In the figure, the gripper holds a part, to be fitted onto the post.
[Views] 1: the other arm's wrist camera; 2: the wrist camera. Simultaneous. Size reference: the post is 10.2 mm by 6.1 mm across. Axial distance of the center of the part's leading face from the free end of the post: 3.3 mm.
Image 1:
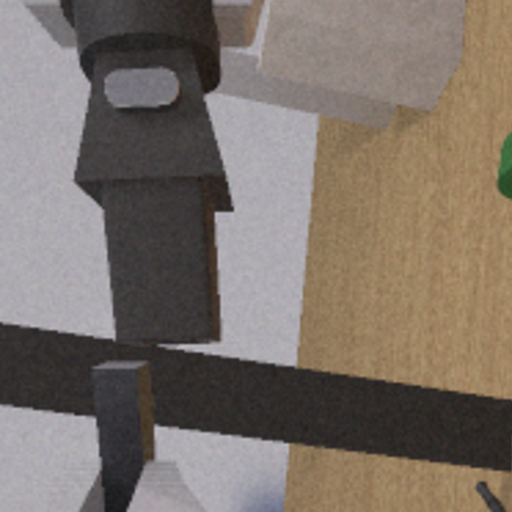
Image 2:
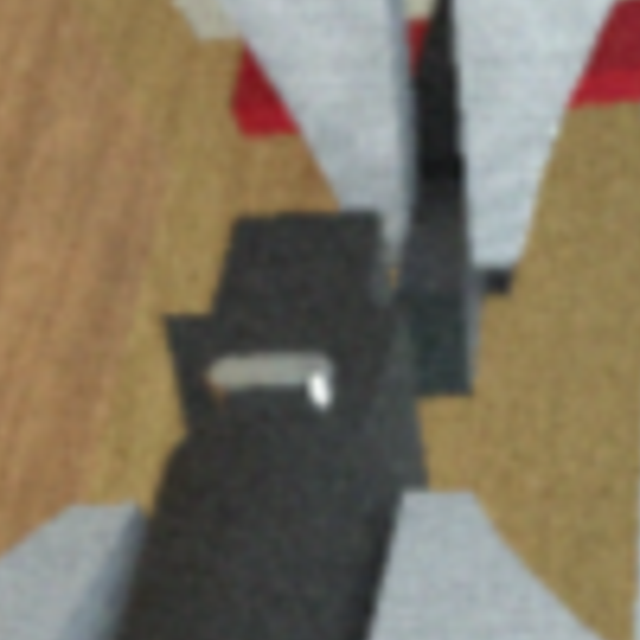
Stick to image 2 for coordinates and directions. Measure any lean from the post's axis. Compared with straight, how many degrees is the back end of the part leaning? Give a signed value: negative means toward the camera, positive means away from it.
+4°
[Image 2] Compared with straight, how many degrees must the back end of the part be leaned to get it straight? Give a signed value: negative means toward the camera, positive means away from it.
-4°
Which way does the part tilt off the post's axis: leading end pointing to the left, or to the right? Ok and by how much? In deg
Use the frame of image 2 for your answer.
4 degrees left
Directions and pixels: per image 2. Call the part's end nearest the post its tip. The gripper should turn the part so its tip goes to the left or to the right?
So the tip goes to the right.
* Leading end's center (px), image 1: (173, 343)
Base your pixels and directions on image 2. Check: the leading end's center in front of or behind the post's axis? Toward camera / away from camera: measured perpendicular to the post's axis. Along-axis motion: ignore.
In front
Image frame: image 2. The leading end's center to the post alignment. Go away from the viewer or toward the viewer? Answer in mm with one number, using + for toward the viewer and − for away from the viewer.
-3
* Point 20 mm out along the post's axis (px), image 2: (414, 460)
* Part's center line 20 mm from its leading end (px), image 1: (160, 174)
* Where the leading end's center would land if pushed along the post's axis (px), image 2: (327, 283)
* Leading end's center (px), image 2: (322, 299)
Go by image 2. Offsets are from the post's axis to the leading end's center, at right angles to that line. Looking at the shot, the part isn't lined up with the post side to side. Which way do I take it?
Right
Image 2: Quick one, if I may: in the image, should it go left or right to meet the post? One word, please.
right
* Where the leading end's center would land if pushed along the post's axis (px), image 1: (174, 368)
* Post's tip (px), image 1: (122, 364)
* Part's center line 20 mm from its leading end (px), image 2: (301, 434)
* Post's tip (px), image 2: (433, 346)
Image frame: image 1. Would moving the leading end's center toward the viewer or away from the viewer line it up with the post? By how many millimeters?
8 mm away
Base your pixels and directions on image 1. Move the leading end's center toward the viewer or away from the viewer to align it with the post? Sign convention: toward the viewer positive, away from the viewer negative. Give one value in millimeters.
-8
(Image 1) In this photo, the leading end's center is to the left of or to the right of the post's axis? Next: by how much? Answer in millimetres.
7 mm right
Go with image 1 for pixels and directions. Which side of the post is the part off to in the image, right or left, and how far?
Right, 7 mm
